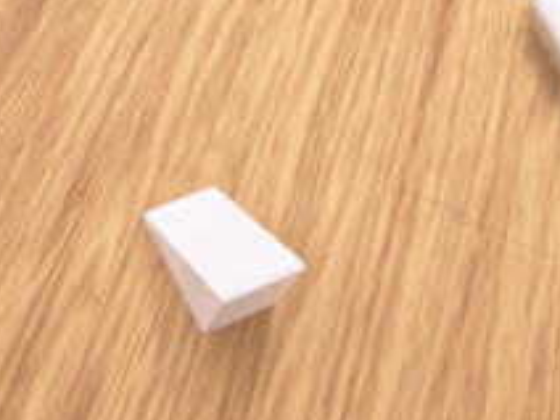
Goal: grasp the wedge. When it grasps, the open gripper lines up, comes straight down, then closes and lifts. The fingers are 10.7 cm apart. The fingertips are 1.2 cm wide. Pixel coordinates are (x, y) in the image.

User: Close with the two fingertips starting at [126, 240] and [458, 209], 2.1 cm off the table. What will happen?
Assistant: It slips out as the fingers close.
